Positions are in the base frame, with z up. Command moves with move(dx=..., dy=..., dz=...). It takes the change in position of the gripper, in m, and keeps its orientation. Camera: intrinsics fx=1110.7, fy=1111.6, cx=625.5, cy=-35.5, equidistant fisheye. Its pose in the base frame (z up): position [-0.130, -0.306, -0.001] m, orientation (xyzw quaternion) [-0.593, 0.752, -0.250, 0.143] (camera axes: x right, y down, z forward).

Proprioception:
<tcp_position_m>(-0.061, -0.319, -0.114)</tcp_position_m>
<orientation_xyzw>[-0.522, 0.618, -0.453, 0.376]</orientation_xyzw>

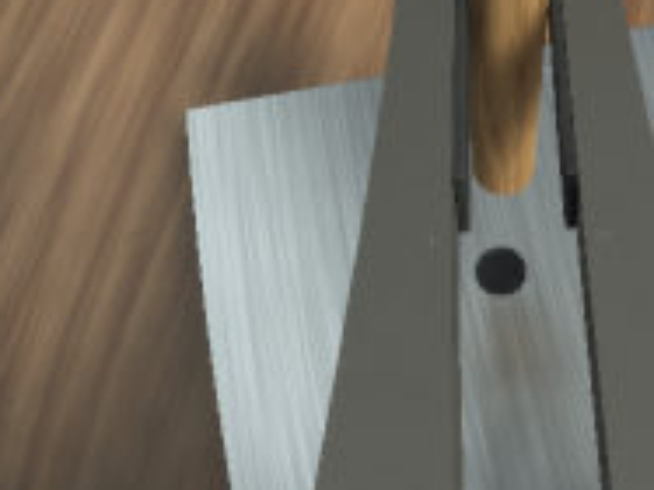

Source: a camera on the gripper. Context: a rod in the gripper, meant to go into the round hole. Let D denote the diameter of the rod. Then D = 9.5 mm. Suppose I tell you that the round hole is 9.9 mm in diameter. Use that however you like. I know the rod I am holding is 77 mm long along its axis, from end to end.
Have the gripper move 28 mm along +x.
move(dx=0.028, dy=0.000, dz=0.000)
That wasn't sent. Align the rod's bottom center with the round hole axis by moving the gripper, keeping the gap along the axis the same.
move(dx=-0.003, dy=0.002, dz=0.000)
